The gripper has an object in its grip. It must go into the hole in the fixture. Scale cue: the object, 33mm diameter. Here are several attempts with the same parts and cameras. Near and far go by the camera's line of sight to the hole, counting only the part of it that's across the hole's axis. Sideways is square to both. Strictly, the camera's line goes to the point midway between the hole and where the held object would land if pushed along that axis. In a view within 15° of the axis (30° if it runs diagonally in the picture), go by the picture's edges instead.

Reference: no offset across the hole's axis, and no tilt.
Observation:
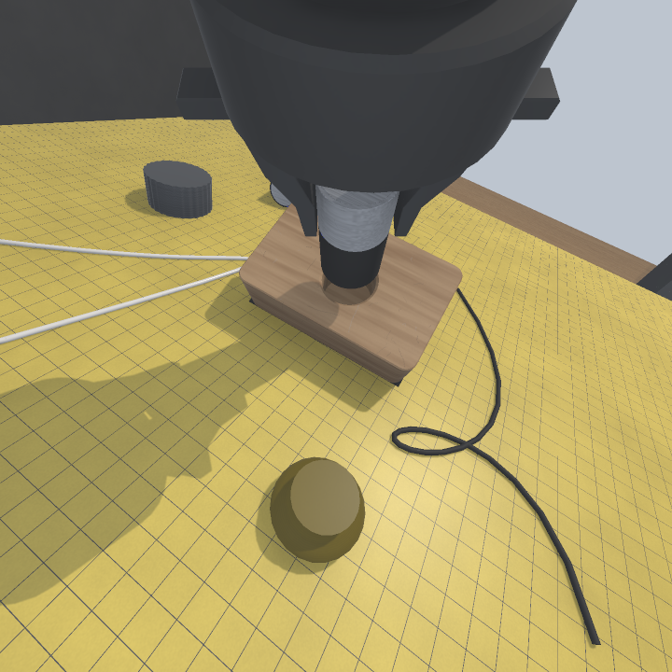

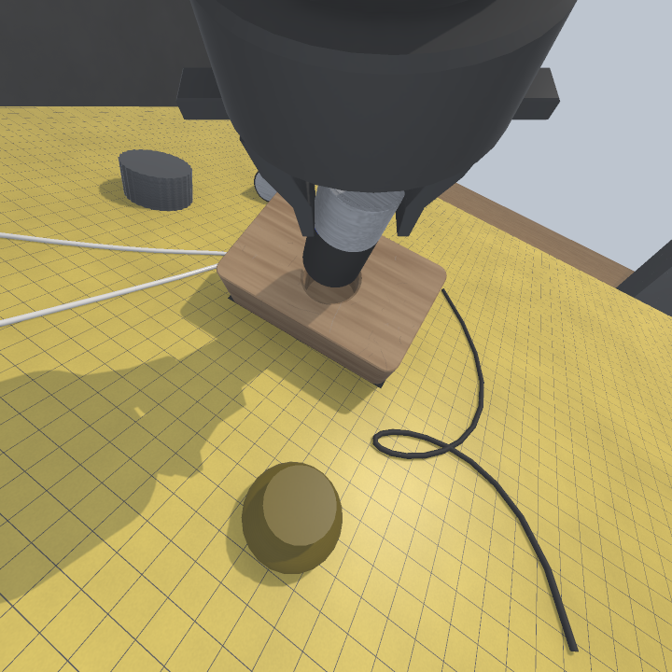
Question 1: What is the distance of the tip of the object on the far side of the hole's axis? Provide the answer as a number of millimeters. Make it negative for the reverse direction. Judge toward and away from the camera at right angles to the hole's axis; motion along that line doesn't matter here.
2.3
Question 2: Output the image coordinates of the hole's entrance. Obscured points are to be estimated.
(331, 276)
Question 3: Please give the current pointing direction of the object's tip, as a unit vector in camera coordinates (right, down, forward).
[-0.21, 0.29, 0.93]

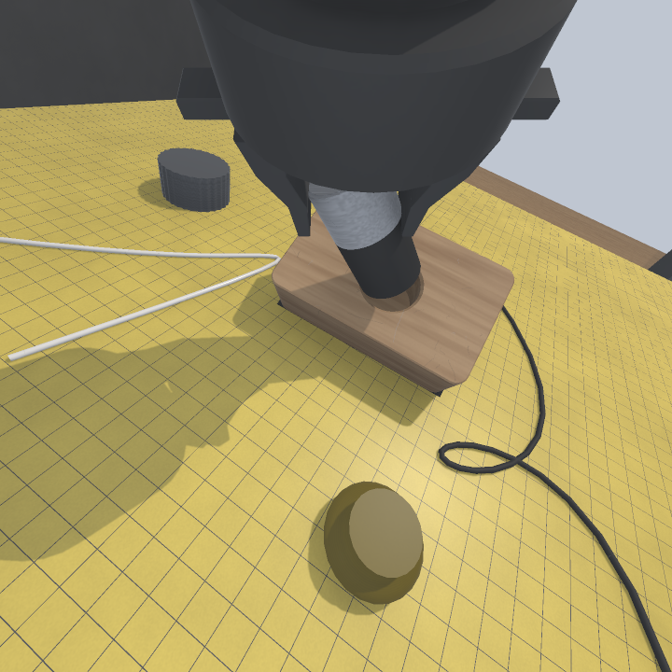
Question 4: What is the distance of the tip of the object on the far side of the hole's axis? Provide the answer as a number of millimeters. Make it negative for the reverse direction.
-1.3
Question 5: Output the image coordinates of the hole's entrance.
(391, 282)
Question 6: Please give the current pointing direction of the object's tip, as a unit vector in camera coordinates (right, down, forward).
[0.43, 0.51, 0.74]

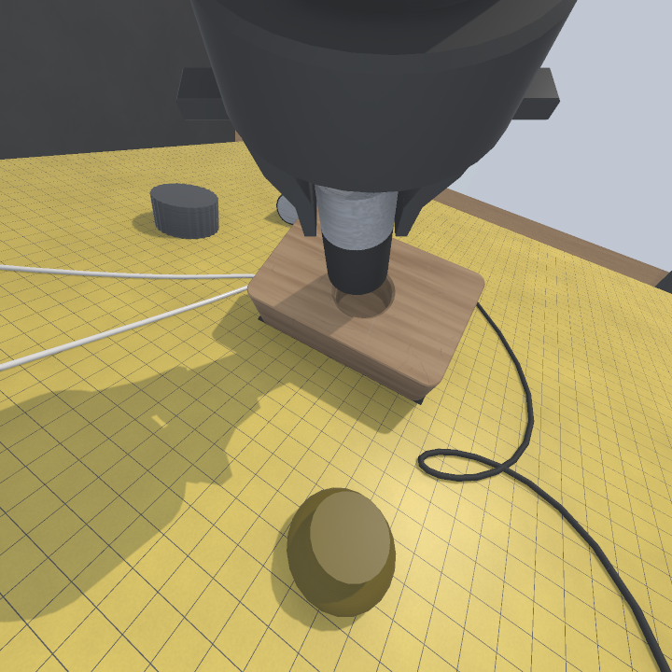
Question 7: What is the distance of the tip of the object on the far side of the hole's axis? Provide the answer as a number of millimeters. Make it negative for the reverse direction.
6.2
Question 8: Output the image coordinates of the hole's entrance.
(363, 290)
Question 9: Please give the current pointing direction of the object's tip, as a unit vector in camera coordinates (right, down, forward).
[0.07, 0.42, 0.90]

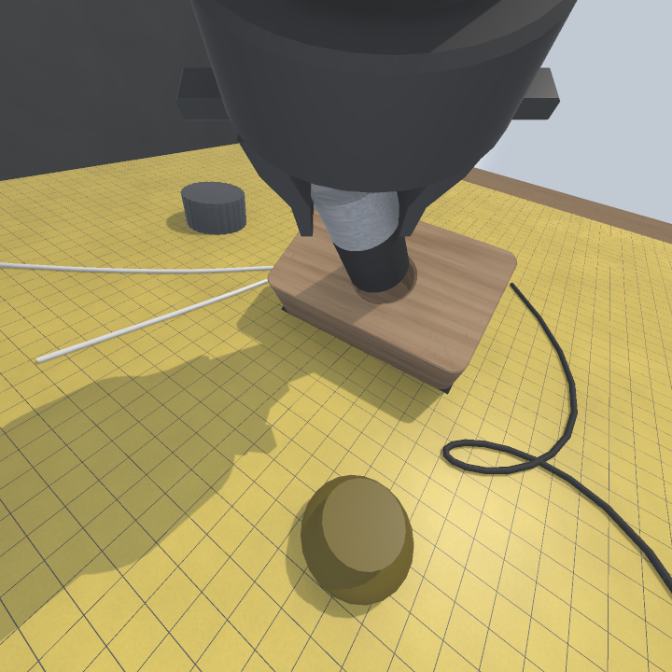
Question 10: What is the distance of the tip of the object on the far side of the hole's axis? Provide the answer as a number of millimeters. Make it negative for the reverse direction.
2.6
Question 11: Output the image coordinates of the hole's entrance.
(383, 275)
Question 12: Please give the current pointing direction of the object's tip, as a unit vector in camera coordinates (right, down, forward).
[0.31, 0.39, 0.87]

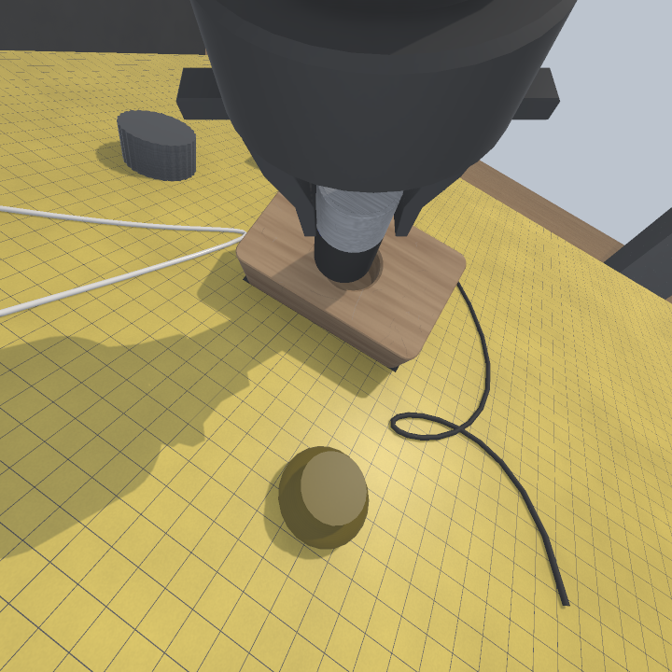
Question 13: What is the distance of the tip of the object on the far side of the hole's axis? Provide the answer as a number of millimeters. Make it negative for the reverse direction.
-1.8
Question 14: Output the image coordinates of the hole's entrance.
(352, 262)
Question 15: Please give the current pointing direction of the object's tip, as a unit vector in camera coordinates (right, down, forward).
[-0.08, 0.20, 0.98]
